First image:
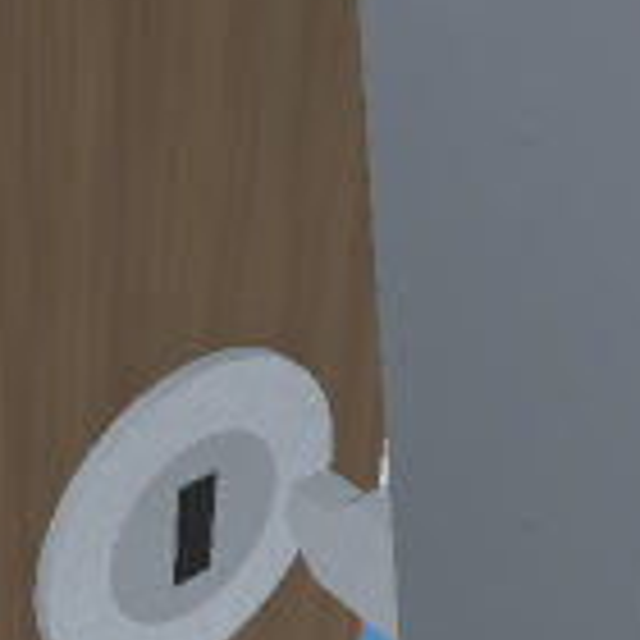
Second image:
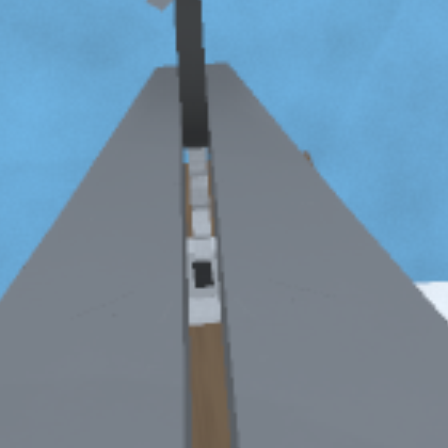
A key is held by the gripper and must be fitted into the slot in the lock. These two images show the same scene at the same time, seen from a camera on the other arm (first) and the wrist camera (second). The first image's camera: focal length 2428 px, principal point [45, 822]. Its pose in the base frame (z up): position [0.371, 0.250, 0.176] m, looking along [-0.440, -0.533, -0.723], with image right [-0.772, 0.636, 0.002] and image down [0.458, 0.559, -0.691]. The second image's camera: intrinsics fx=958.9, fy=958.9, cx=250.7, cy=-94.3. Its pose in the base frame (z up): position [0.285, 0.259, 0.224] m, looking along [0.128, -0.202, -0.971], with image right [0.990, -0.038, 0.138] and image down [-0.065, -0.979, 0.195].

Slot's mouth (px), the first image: [194, 529]
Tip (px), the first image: [305, 491]
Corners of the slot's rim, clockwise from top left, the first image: [177, 489], [216, 468], [210, 567], [172, 588]
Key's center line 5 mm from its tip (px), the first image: [368, 541]
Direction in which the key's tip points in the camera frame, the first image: [-0.64, -0.61, 0.47]
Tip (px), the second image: [203, 254]
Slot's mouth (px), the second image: [202, 273]
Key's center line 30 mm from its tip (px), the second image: [191, 62]
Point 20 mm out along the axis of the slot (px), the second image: [196, 159]
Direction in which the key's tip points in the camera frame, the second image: [0.05, 0.99, 0.13]
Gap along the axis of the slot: 8.4 mm
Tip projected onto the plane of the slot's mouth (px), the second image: [206, 303]
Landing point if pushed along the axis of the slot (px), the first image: [203, 420]

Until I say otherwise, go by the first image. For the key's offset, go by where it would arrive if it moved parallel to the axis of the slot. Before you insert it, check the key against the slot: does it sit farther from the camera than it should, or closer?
Closer

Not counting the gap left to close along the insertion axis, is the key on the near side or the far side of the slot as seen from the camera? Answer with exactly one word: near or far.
near
